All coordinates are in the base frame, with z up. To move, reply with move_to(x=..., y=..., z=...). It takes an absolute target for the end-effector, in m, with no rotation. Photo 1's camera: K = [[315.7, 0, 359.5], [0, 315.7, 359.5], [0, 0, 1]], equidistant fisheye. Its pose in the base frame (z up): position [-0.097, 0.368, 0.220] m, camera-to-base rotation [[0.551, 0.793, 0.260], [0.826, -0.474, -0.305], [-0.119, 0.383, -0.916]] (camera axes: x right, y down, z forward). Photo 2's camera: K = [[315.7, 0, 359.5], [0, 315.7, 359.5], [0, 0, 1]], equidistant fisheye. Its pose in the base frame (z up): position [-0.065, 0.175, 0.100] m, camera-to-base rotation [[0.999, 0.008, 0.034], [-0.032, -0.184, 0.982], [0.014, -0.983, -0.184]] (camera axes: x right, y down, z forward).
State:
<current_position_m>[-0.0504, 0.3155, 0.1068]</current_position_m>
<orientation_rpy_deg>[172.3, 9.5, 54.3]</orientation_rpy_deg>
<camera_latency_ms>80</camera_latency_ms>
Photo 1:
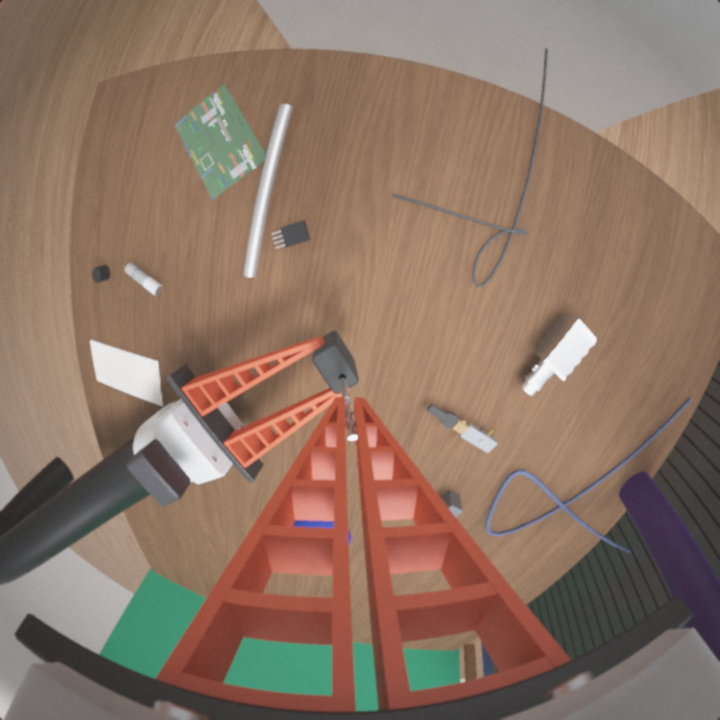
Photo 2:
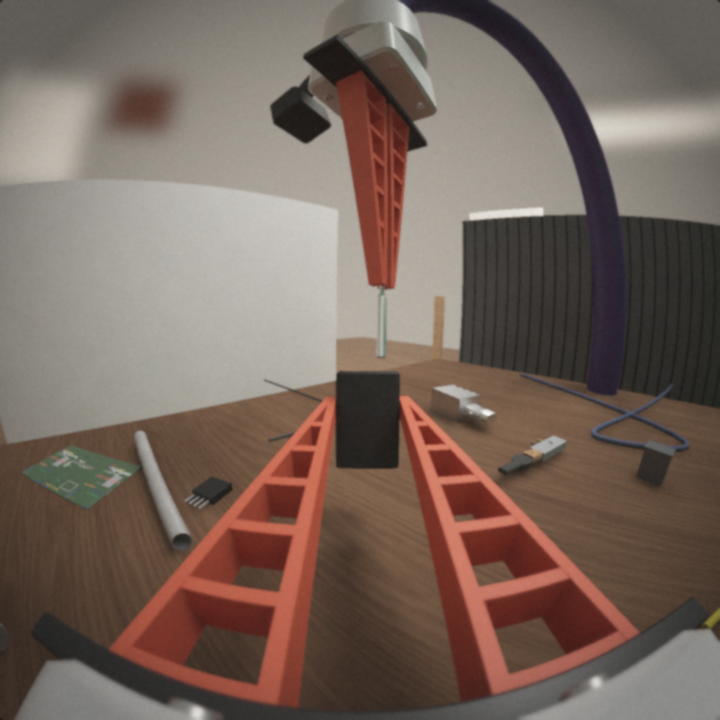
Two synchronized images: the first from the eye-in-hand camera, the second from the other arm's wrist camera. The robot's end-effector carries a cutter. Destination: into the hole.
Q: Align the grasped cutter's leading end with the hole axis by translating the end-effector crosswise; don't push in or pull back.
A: move_to(x=-0.0504, y=0.3154, z=0.1068)
